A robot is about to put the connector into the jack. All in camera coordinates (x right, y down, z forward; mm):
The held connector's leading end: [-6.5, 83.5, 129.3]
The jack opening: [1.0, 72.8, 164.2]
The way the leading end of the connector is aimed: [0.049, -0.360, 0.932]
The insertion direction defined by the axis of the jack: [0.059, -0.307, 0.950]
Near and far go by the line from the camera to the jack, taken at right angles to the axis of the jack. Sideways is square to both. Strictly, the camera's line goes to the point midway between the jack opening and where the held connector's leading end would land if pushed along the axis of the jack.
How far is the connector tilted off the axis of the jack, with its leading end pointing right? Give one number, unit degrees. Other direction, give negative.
-1

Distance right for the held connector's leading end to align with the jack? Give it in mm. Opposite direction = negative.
+5

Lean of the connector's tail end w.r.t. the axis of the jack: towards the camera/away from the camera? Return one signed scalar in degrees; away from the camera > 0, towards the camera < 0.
+3
